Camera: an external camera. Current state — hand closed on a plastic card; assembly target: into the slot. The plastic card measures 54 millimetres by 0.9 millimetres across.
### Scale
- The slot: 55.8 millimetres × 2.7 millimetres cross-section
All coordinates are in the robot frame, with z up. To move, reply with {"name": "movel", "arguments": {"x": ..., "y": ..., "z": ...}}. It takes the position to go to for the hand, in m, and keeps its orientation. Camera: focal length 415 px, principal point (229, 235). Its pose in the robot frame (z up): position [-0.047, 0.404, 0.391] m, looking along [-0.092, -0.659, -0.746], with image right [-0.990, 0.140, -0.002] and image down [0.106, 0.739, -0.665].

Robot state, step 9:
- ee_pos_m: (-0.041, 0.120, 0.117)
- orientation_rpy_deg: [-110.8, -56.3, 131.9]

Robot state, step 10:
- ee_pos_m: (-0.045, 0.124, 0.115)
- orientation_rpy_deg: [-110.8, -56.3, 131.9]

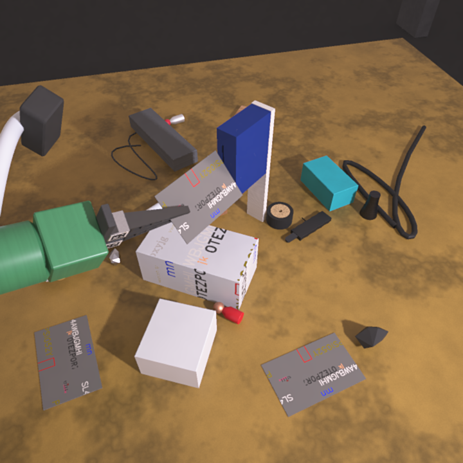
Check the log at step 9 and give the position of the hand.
(-0.041, 0.120, 0.117)
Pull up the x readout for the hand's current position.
-0.045 m
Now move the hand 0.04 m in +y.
{"name": "movel", "arguments": {"x": -0.045, "y": 0.164, "z": 0.115}}
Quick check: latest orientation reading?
[-110.8, -56.3, 131.9]
